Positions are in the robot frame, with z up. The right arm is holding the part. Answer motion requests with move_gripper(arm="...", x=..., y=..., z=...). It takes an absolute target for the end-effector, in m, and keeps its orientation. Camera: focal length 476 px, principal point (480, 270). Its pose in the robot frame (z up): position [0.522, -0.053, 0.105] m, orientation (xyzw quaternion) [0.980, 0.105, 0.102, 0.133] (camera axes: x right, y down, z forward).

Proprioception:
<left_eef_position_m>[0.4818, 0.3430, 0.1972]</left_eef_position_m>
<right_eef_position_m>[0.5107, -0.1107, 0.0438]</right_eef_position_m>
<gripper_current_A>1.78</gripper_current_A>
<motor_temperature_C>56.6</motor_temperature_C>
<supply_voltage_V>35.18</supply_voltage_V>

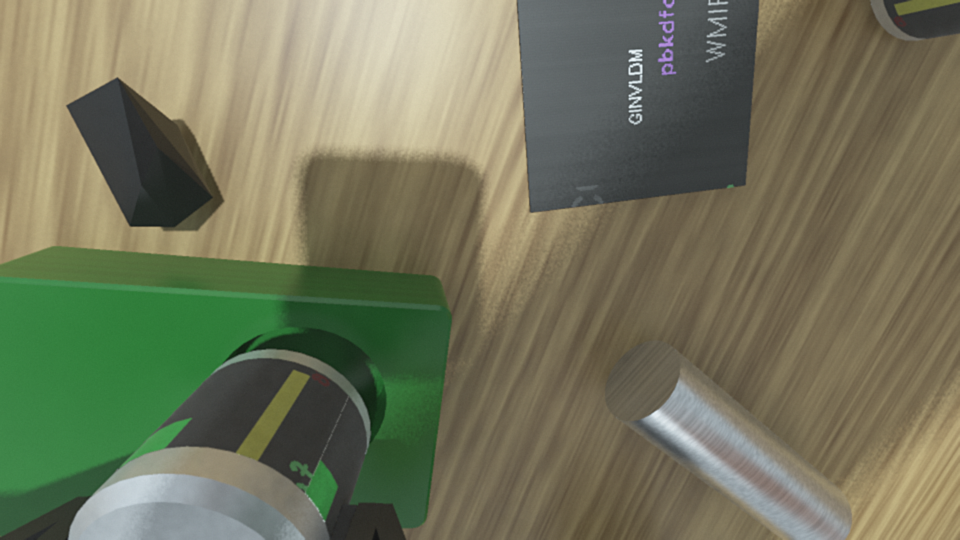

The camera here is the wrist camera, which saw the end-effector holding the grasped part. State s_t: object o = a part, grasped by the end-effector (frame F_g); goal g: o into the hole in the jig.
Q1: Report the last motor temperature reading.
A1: 56.6 C

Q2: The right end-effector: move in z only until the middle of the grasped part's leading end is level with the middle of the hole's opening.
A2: move_gripper(arm="right", x=0.5107, y=-0.1107, z=0.0398)
